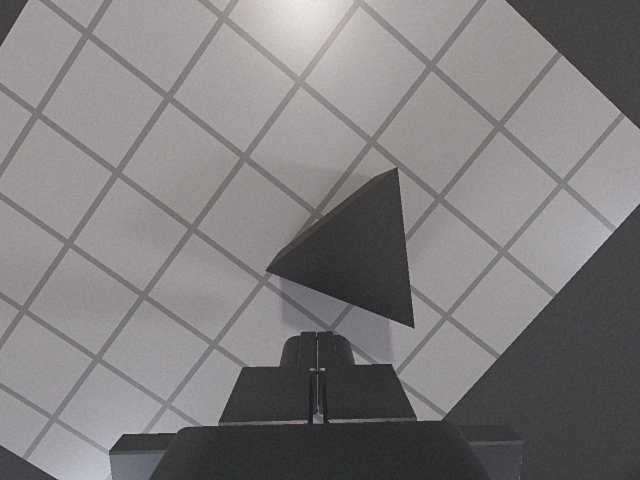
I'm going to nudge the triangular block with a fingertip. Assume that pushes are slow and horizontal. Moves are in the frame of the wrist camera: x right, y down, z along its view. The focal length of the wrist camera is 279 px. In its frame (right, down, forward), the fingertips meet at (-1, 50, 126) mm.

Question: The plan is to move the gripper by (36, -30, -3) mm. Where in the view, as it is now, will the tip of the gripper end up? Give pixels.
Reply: (399, 285)

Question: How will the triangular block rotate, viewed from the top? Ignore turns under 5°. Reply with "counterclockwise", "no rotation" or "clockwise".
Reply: counterclockwise
